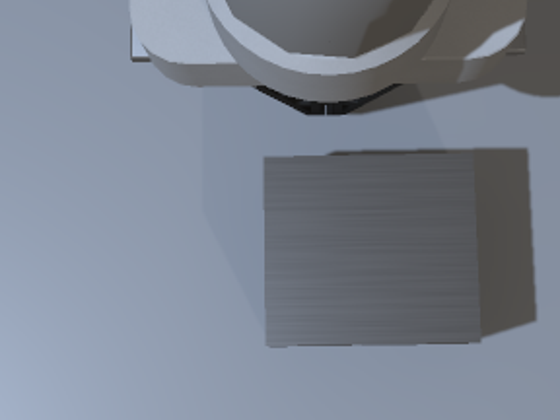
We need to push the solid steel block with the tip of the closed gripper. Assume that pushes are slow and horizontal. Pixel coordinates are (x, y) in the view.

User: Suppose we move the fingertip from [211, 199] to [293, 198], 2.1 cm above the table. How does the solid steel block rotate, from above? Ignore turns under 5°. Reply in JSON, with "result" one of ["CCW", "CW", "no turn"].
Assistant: {"result": "CW"}
